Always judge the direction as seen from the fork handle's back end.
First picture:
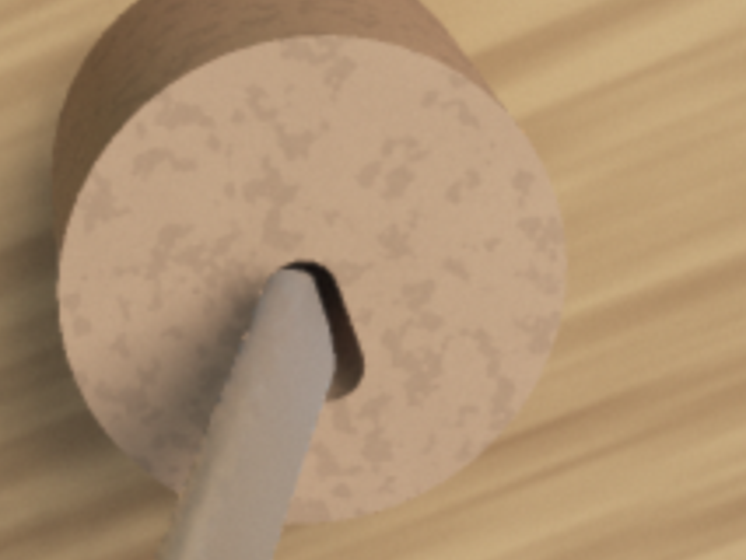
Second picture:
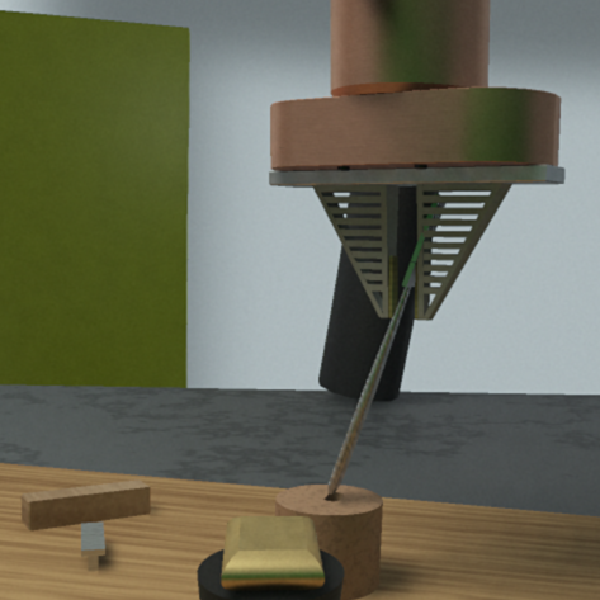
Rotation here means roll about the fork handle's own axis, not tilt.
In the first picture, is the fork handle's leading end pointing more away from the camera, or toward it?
away

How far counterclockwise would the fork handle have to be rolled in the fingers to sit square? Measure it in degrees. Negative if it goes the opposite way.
-21
